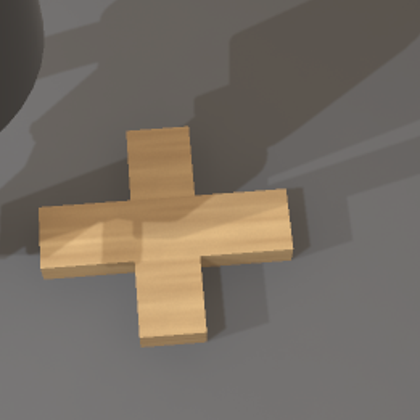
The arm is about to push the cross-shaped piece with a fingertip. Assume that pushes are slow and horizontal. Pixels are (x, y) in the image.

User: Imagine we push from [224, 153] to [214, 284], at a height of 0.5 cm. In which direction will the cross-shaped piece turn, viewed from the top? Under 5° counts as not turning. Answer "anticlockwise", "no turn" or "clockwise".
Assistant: clockwise
